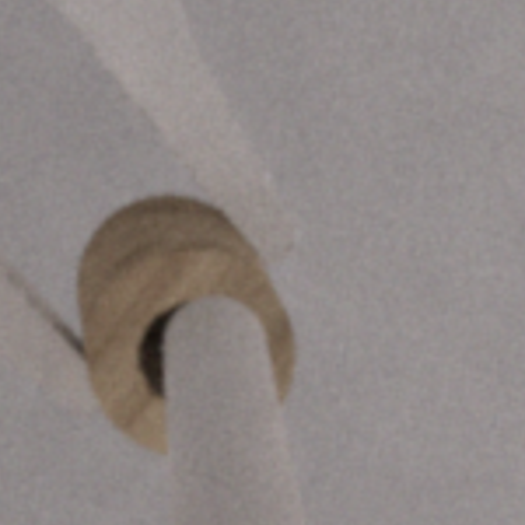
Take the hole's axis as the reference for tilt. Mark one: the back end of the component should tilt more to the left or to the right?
right
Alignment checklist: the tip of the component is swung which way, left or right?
right
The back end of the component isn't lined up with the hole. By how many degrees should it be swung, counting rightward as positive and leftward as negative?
+3.6°
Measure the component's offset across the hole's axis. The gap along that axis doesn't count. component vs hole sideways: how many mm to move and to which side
3 mm, left
